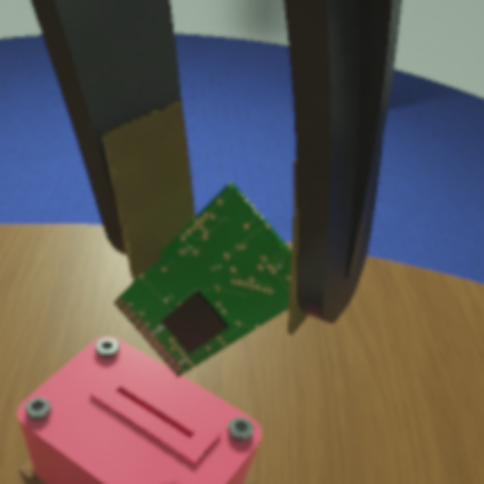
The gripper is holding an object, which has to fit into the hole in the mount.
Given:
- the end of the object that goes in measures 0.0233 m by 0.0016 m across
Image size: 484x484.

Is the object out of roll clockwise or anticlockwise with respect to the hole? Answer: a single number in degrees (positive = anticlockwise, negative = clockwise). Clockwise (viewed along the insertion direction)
0.0
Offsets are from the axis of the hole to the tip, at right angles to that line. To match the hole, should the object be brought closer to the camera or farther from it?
Closer
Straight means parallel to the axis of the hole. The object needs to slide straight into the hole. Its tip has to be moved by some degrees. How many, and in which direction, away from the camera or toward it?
17.4 degrees, toward the camera.
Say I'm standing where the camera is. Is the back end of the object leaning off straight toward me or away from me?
Toward
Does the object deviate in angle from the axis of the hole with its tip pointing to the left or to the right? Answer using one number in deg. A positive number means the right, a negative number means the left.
-27.5
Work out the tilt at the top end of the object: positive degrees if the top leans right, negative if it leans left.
+27.5°
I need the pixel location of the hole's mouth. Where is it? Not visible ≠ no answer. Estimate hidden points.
(154, 411)
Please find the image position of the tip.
(146, 338)
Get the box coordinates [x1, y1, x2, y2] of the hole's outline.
[115, 386, 195, 438]
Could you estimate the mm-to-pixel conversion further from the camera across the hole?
3.2
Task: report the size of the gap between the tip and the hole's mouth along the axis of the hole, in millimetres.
17.8
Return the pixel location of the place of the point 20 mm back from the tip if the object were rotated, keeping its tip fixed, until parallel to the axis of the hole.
(148, 271)
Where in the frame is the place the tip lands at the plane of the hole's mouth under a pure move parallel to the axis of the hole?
(145, 387)
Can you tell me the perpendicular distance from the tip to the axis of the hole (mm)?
8.2
